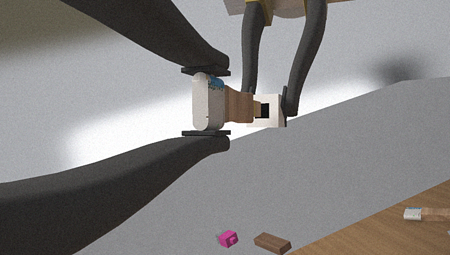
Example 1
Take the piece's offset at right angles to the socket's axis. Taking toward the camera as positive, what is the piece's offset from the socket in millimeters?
-2.2 mm
